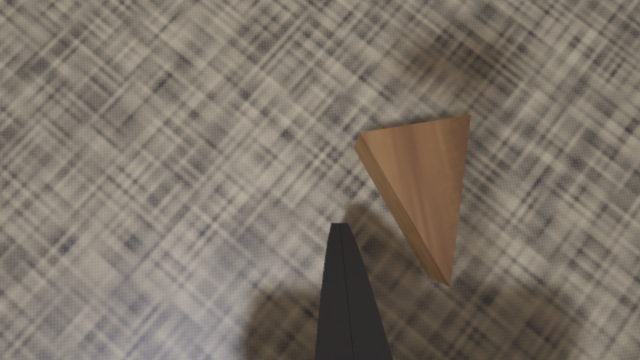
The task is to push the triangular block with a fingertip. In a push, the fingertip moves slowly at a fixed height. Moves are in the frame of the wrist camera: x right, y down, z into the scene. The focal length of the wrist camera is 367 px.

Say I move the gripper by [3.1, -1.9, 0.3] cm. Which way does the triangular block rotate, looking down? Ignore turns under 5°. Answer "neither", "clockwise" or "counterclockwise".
neither

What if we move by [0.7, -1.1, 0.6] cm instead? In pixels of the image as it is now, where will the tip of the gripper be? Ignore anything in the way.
[355, 201]
